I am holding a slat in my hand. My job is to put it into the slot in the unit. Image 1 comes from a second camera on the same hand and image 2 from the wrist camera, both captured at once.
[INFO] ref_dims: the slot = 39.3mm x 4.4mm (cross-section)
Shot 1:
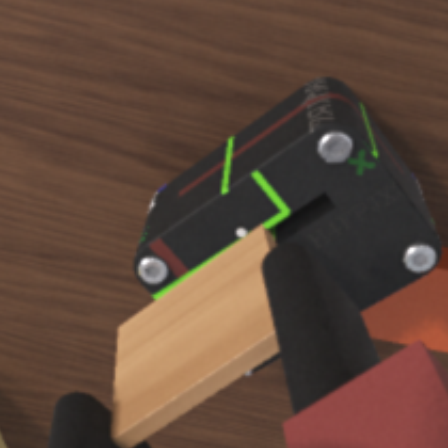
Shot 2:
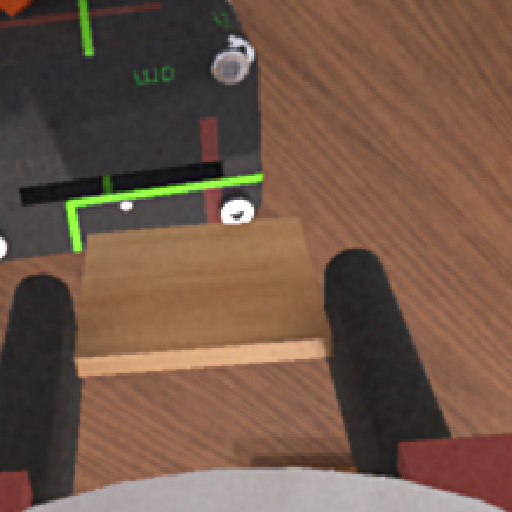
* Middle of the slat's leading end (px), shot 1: (193, 283)
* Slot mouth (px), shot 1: (255, 248)
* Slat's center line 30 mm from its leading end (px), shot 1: (200, 372)
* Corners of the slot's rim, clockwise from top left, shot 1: (180, 285), (324, 192), (336, 207), (192, 299)
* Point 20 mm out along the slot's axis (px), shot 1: (253, 297)
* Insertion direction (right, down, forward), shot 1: [0.10, -0.49, 0.86]
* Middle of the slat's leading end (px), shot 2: (193, 233)
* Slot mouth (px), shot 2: (123, 183)
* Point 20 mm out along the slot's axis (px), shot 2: (133, 246)
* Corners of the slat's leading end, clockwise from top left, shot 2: (87, 233), (298, 216), (298, 234), (90, 251)
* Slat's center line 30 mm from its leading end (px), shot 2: (201, 336)
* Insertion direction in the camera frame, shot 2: [-0.13, -0.55, 0.82]
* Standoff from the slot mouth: 11.2 mm
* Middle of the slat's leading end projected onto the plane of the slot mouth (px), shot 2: (184, 199)
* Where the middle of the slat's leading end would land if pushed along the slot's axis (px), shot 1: (198, 256)
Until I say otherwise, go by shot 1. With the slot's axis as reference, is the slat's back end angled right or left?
Right
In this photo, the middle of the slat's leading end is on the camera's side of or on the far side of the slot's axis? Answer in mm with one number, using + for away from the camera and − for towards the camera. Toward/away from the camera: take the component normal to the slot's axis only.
+3.6
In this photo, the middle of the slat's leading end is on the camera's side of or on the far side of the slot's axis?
Far side
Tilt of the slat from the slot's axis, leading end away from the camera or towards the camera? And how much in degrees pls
Away, 0.5°
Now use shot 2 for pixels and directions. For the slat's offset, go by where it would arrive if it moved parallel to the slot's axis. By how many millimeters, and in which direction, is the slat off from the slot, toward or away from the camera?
6.7 mm away from the camera
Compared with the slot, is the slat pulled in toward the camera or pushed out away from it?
Pushed out
